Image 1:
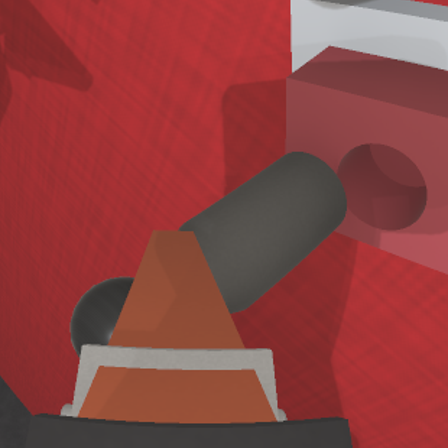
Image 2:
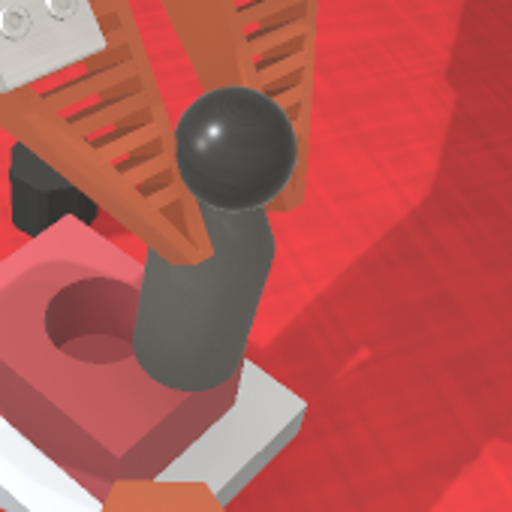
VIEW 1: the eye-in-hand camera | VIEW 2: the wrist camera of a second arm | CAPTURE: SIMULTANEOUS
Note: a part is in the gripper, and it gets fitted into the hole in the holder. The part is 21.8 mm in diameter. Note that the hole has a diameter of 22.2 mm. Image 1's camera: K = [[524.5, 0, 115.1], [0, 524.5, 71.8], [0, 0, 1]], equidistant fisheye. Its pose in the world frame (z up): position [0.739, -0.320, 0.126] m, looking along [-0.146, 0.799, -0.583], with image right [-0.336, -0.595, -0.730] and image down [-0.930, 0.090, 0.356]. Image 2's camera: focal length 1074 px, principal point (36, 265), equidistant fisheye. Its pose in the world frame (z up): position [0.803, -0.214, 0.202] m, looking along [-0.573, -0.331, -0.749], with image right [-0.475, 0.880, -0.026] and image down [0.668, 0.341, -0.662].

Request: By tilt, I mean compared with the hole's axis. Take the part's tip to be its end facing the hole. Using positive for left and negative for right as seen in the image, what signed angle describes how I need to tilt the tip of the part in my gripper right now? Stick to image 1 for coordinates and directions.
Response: 5°
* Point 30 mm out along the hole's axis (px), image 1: (314, 273)
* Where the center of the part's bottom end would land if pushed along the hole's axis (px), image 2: (186, 348)
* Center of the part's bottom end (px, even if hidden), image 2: (187, 345)
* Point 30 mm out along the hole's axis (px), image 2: (102, 215)
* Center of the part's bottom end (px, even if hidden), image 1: (309, 192)
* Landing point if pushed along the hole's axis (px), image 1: (311, 189)
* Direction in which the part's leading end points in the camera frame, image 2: [-0.02, 0.60, 0.80]
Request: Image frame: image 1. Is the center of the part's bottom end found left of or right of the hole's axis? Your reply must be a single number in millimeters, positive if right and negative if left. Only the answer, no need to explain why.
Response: -12.2
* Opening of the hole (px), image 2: (99, 319)
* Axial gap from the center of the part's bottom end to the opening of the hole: 1.1 mm
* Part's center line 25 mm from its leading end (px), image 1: (241, 246)
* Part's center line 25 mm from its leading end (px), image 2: (206, 268)
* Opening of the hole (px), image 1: (380, 188)
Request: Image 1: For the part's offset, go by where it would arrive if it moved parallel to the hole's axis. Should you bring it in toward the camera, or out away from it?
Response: In toward the camera
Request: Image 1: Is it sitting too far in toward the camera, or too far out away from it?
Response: Too far out away from it
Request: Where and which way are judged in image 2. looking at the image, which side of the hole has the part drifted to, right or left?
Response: right
